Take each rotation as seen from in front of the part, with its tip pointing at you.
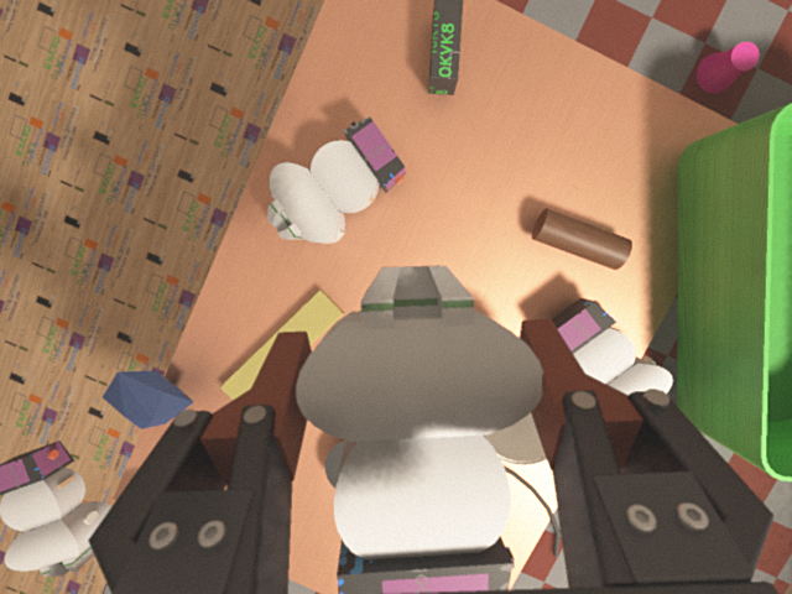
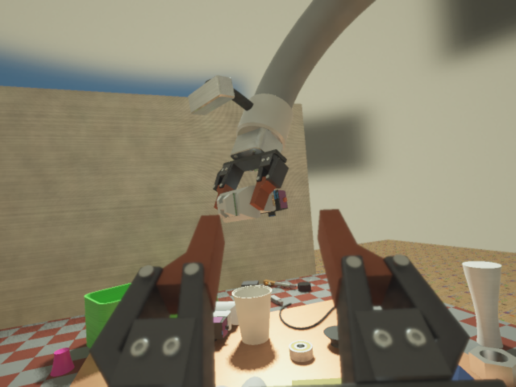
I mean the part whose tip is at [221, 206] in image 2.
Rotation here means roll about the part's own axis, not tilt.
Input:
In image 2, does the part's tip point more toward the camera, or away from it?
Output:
Toward
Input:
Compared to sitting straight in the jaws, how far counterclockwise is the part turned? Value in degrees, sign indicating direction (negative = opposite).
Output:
4.1
